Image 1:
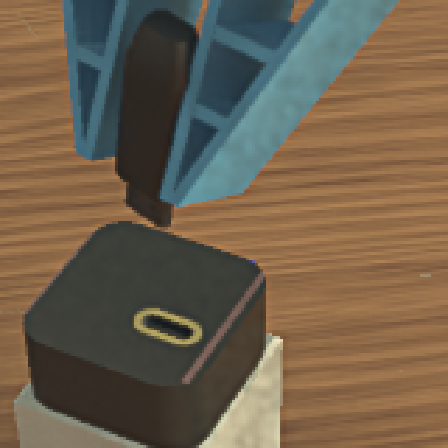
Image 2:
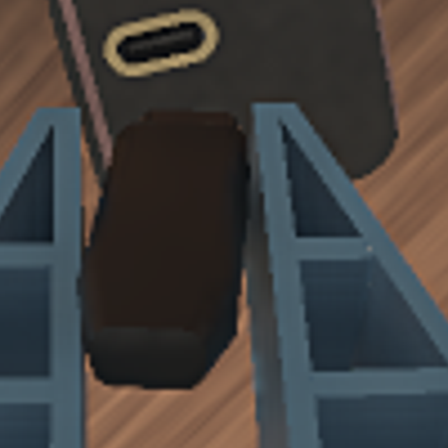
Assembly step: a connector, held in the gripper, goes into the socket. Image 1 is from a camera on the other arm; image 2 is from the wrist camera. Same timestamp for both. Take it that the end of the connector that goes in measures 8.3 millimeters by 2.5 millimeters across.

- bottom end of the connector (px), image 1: [147, 213]
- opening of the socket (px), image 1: [167, 327]
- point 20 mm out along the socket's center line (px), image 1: [163, 231]
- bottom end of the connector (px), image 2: [190, 122]
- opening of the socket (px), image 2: [161, 43]
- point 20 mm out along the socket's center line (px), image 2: [170, 123]
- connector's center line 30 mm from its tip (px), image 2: [155, 315]
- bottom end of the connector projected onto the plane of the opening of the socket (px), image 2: [175, 27]
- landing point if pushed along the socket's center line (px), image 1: [153, 328]
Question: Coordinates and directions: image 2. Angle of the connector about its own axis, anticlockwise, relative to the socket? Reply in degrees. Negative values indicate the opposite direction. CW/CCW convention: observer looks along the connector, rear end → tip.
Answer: -13
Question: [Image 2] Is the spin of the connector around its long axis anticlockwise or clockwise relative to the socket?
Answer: clockwise
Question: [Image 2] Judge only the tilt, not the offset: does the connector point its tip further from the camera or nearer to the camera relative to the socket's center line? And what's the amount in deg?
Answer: nearer, 1°
